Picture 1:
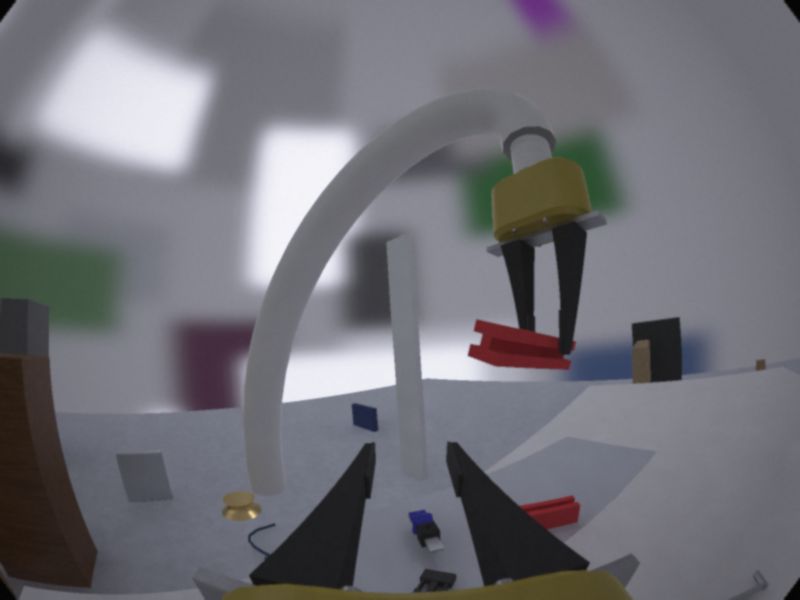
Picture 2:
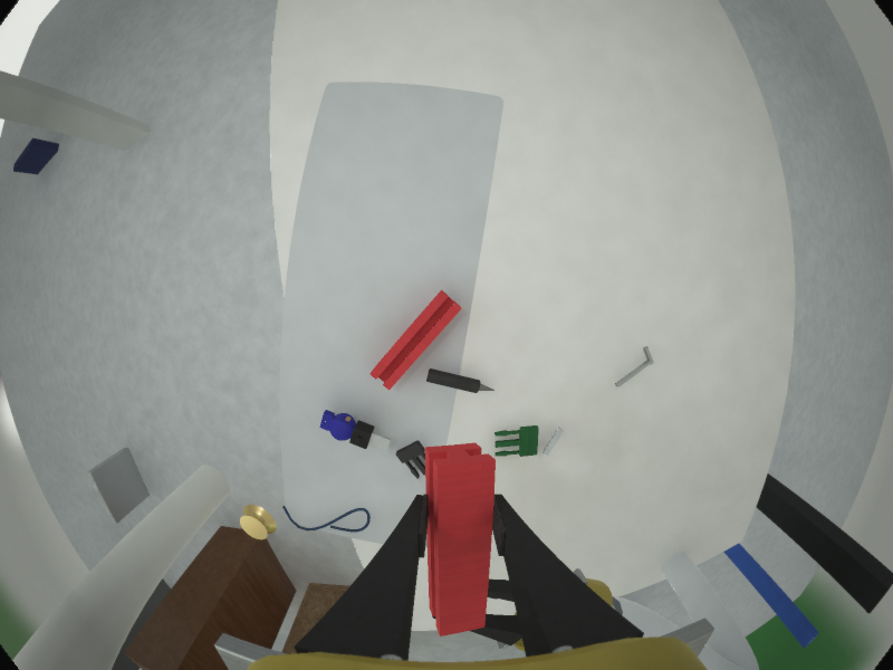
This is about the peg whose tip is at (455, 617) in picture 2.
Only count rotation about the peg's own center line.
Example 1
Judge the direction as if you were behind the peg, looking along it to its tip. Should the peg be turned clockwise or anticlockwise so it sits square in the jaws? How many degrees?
clockwise, 15°
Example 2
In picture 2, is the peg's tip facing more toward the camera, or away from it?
away
